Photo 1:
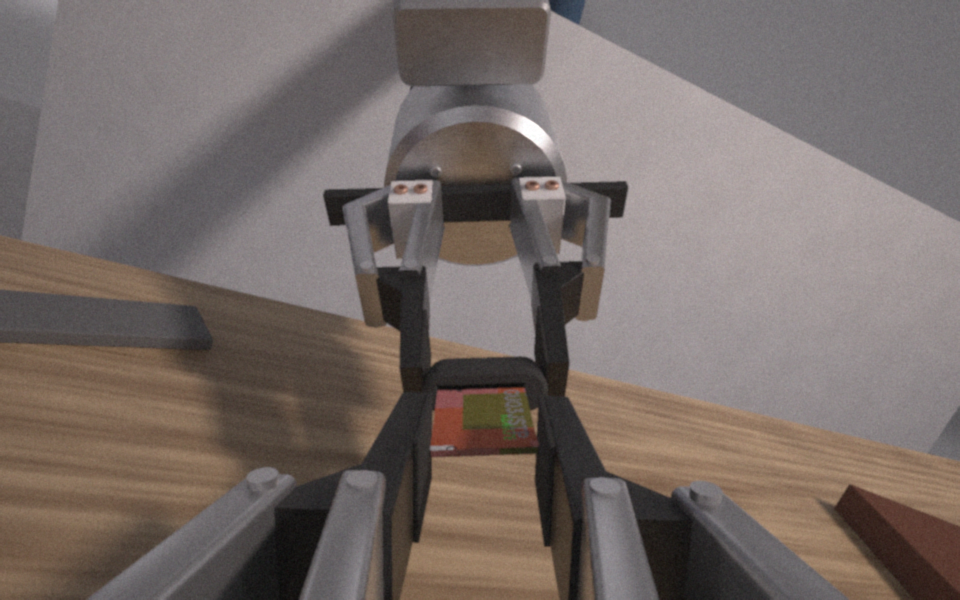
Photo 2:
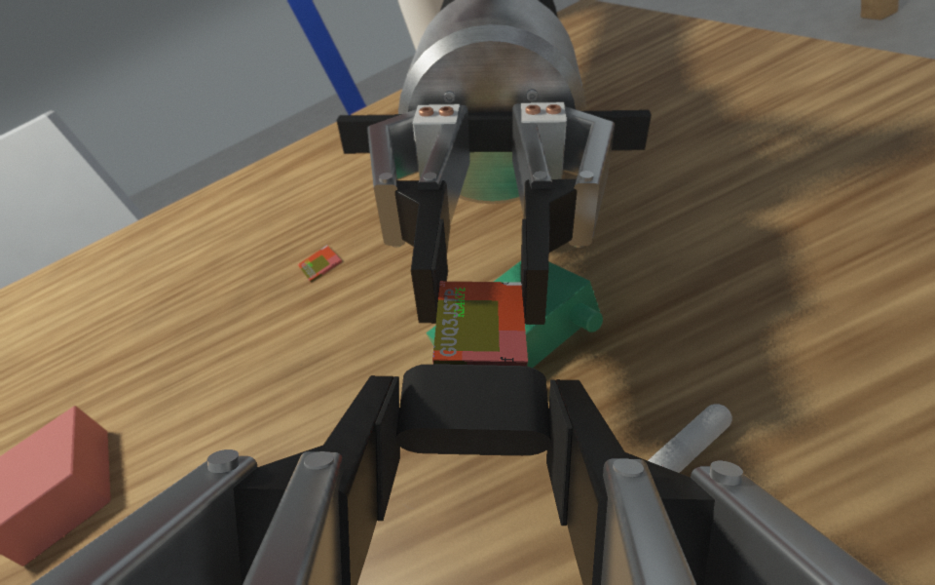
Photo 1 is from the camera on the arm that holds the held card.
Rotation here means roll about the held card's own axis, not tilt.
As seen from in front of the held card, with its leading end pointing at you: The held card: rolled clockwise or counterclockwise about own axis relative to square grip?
clockwise

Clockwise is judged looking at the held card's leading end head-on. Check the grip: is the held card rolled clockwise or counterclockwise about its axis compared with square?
clockwise

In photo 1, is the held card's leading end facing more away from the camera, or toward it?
away

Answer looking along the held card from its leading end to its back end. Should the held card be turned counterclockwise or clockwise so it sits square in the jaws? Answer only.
counterclockwise
